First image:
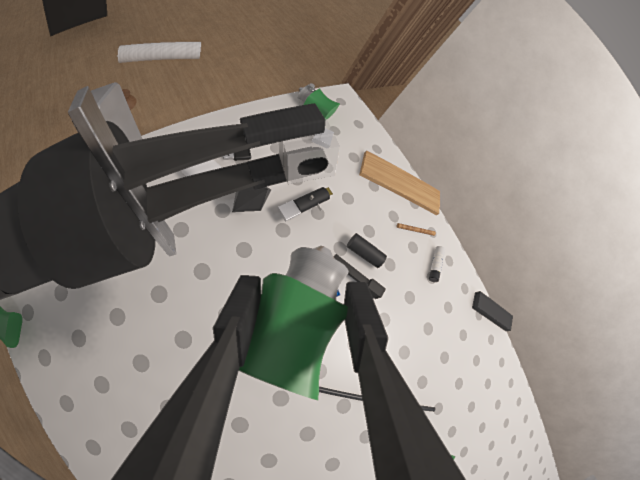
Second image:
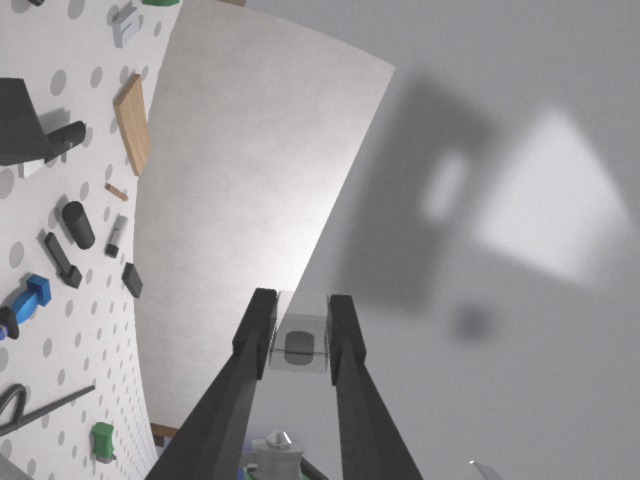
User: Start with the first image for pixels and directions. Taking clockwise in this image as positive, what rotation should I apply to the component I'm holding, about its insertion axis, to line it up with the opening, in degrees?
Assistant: -23°

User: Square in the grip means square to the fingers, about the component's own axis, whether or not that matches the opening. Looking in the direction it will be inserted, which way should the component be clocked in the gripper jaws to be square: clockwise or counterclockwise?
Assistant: Counterclockwise

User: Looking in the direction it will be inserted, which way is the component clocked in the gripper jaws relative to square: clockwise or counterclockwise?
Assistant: Clockwise

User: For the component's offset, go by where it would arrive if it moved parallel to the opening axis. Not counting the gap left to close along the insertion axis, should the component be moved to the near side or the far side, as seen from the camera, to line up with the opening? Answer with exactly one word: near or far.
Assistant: near

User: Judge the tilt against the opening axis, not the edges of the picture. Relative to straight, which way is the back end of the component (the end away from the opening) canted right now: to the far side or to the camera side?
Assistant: Camera side

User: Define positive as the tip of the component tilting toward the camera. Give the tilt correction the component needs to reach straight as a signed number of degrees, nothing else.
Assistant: 9

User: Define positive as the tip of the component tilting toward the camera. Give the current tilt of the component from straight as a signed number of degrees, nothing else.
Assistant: -9

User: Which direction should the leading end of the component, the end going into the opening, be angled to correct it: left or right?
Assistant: left

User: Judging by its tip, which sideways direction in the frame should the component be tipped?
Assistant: Left

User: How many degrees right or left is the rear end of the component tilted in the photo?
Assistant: 35° left.

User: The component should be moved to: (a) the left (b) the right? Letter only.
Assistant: b

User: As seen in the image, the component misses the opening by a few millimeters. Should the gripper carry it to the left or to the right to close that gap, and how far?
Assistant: To the right, 7.3 mm
